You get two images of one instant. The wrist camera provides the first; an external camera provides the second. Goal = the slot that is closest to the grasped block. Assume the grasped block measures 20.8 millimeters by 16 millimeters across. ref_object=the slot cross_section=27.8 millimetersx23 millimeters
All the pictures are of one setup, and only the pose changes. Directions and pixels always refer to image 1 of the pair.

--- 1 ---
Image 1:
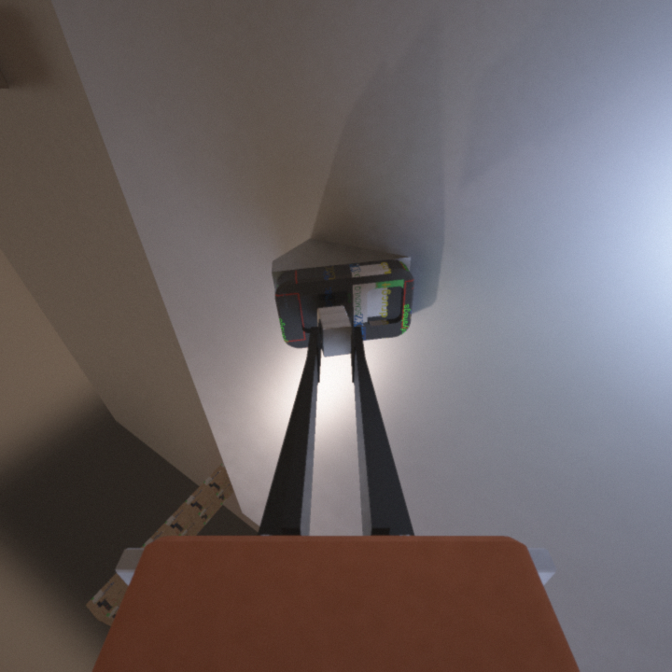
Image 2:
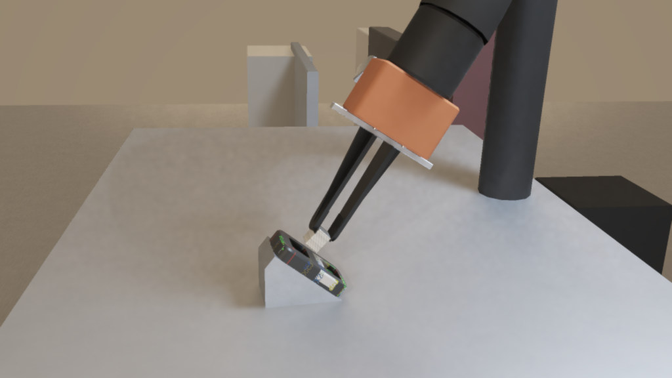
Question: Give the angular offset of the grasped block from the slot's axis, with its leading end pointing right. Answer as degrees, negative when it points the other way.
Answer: -5

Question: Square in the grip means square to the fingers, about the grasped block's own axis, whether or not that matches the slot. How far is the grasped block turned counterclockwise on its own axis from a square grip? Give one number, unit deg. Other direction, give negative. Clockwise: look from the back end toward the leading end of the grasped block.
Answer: 0

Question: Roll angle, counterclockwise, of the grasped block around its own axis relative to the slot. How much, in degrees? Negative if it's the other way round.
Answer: -4
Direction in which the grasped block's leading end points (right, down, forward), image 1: [-0.20, -0.61, 0.77]

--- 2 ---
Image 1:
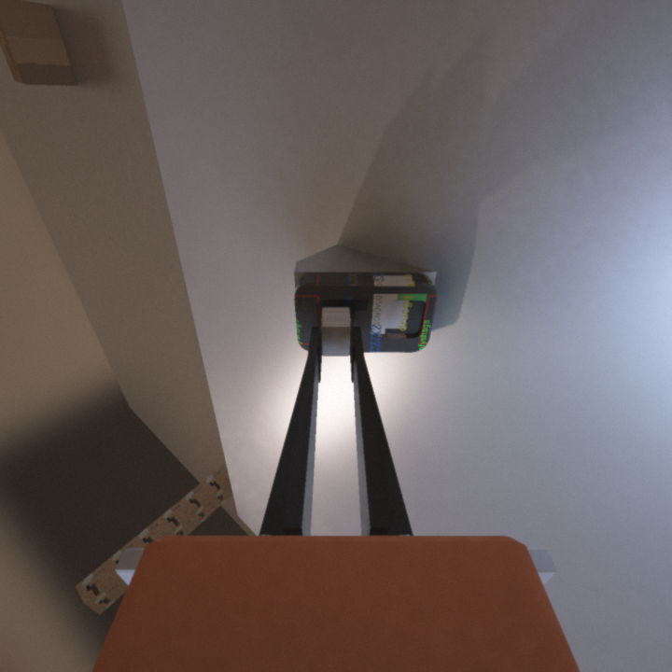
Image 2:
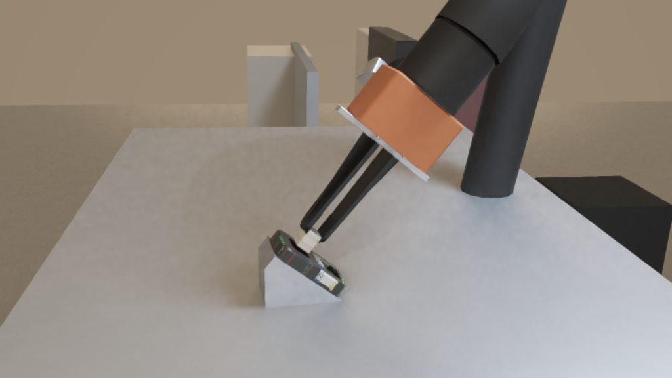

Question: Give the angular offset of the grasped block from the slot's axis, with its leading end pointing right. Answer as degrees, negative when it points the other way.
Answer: 0

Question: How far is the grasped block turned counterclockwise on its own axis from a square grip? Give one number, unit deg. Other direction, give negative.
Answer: 0

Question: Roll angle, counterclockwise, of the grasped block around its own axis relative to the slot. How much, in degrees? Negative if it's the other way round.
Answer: 0
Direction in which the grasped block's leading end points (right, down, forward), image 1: [0.00, -0.57, 0.82]

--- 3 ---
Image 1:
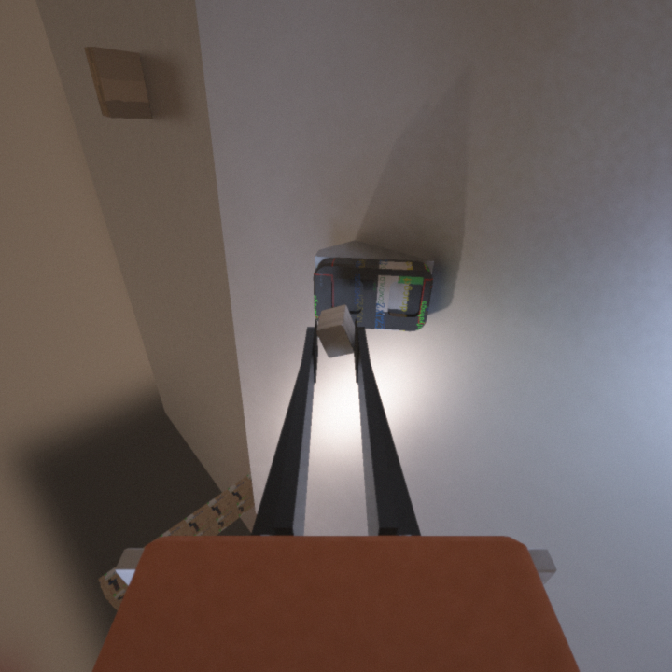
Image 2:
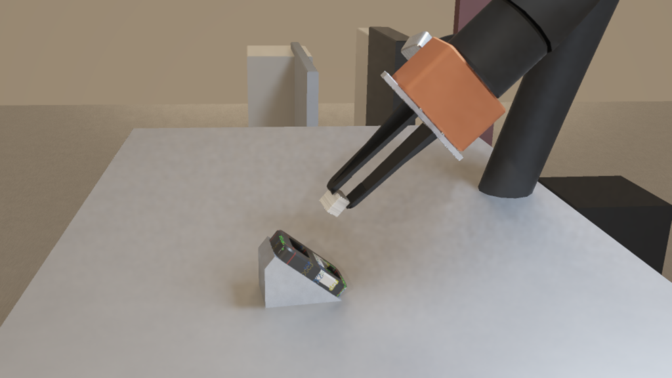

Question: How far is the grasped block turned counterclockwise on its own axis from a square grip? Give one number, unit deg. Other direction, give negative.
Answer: 21

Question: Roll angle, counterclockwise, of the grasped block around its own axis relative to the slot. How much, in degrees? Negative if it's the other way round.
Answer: 20
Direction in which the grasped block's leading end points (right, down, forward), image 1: [0.12, -0.59, 0.80]
